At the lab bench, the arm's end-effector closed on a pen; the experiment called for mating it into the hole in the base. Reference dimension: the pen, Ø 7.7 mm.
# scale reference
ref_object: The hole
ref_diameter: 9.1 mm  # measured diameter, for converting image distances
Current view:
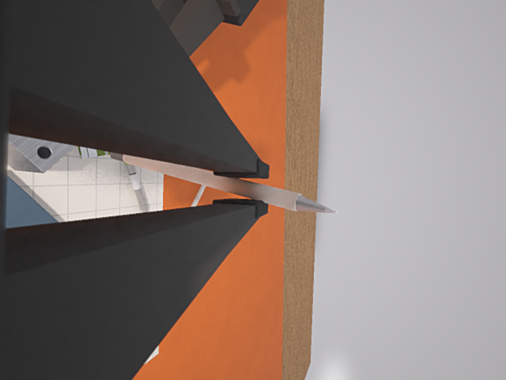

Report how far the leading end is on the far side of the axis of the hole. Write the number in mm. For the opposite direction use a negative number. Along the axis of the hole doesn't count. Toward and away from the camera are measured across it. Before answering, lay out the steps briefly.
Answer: Leading end at (114, 153), hole at (45, 152)
Gap along the axis ≈ 73.3 mm
Pushed straight in, it lands at (52, 151)
Its miss has a component of 7.6 px away from the camera
Scale that way ≈ 1.46 px/mm
Offset = 7.6 / 1.46 = 5.2 mm
So: +5.2
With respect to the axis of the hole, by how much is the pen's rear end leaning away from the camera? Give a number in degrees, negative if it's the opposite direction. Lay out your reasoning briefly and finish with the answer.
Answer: Leading end at (114, 153)
50 mm back along its center line: (165, 167)
If it were straight, that would be at (172, 155)
The difference has a component of 5.3 px toward the camera
At about 1.27 px/mm, that's 5.3 / 1.27 = 4.2 mm
Its rear end leans asin(4.2 / 50) = 5° that way, so its leading end points away from the camera
So: -5
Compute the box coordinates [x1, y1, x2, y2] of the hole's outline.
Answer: [38, 146, 51, 158]
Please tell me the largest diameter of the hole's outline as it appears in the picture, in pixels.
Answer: 14 px
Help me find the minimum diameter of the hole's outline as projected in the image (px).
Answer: 12 px
